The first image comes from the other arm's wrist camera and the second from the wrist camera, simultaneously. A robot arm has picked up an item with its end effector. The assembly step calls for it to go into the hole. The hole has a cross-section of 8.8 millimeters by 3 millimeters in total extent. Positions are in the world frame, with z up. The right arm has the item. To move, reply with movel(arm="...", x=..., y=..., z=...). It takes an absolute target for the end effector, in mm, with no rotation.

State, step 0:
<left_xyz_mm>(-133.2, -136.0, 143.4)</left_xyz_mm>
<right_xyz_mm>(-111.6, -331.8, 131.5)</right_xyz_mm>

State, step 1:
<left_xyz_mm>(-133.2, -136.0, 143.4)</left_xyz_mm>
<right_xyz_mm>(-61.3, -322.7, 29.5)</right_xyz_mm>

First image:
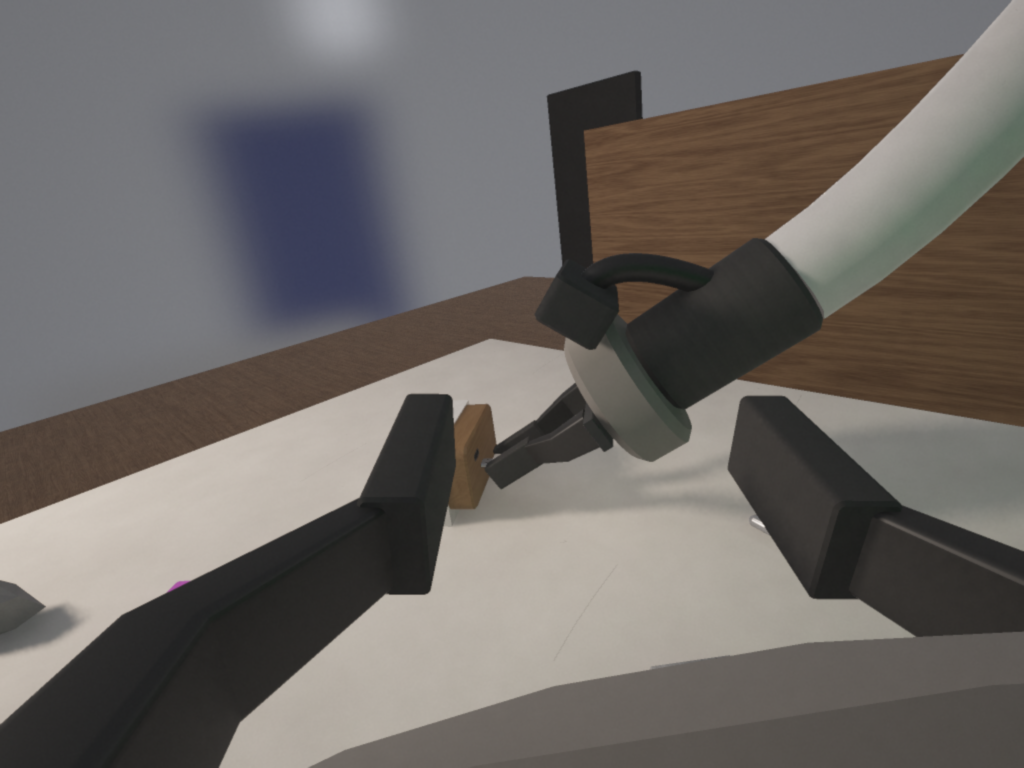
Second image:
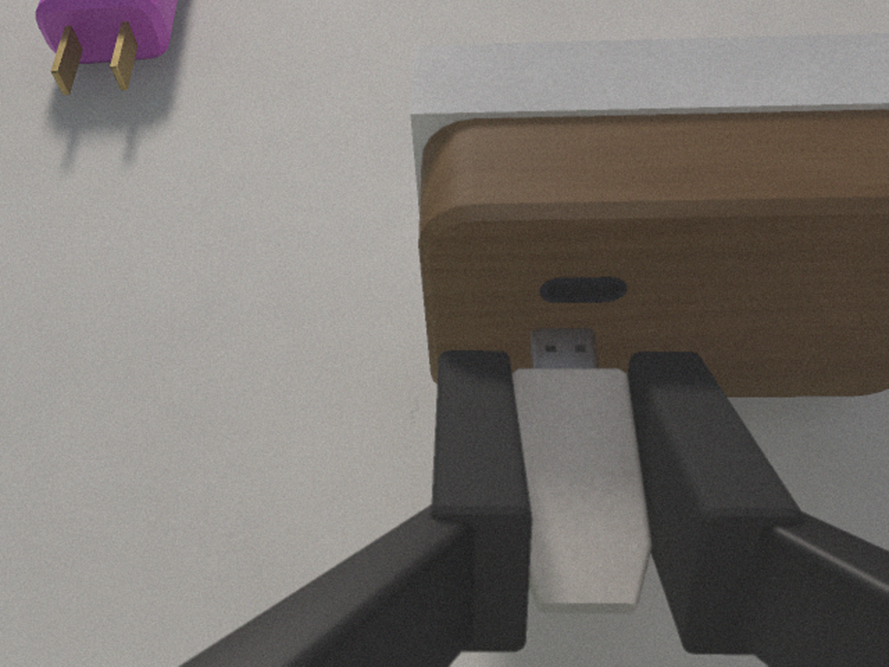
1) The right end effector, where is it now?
(-61.3, -322.7, 29.5)
